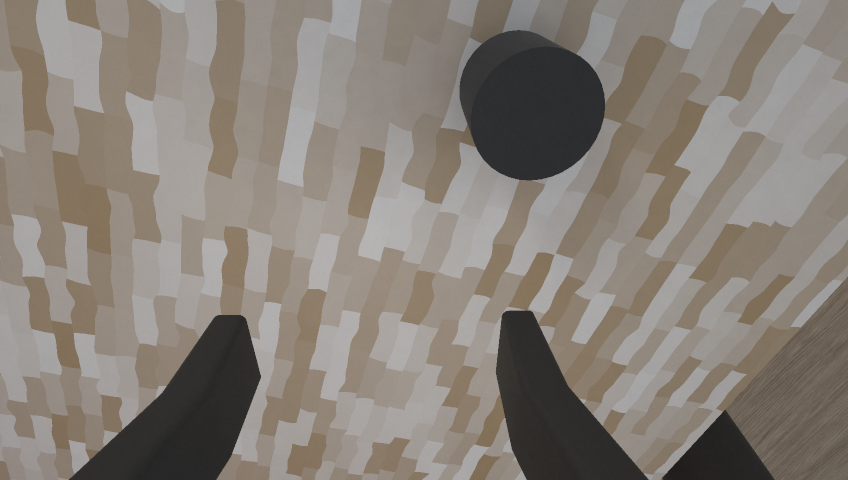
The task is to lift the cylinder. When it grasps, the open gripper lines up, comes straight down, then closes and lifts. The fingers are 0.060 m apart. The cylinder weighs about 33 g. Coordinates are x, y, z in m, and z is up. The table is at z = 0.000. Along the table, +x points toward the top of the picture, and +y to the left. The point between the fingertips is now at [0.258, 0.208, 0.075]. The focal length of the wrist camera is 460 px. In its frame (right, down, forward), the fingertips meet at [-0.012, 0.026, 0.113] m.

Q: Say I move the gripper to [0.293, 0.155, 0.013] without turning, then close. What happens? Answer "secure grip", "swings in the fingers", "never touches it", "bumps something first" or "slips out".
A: secure grip

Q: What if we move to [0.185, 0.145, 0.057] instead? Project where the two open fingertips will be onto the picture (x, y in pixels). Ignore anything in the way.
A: [482, 460] and [647, 456]

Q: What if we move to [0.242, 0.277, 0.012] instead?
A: [126, 264] and [286, 262]
